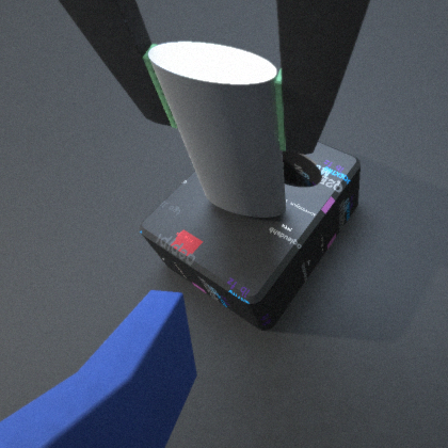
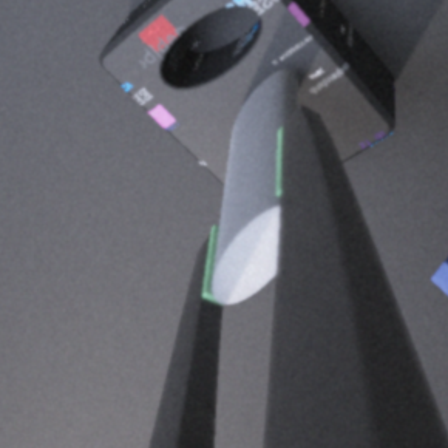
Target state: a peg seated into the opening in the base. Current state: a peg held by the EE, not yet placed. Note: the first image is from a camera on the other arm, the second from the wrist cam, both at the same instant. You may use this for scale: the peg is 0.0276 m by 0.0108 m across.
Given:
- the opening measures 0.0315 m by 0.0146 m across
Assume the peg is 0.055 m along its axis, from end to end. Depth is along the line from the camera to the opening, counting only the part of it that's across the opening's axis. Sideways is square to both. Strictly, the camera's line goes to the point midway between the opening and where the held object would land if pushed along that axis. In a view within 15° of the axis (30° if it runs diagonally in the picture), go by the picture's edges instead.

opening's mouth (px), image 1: [282, 163]
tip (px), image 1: [245, 200]
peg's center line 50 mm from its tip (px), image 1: [216, 81]
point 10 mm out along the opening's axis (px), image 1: [279, 143]
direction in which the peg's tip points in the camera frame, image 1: [0.00, 0.52, 0.85]
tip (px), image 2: [263, 112]
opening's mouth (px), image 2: [209, 49]
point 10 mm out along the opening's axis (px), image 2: [199, 68]
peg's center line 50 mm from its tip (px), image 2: [255, 240]
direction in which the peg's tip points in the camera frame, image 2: [-0.02, -0.56, 0.83]
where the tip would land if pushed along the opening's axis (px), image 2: [265, 107]
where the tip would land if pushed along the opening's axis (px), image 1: [246, 205]
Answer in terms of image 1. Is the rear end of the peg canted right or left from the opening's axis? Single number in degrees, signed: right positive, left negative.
3
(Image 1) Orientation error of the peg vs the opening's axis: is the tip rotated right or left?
left
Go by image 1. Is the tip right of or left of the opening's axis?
left
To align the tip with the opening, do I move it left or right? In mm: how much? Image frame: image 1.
right, 15 mm
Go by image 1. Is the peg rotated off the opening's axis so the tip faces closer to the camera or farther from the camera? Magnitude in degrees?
farther, 6 degrees
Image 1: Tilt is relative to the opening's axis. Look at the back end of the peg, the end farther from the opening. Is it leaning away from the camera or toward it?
Toward it
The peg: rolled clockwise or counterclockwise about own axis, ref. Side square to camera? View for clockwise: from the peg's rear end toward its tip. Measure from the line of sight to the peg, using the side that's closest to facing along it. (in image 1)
clockwise
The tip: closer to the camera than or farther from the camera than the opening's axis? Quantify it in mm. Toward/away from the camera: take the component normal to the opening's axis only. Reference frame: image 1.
closer, 14 mm
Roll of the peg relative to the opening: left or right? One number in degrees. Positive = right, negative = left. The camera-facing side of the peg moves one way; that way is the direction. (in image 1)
19
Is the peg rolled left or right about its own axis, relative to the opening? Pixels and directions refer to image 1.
right
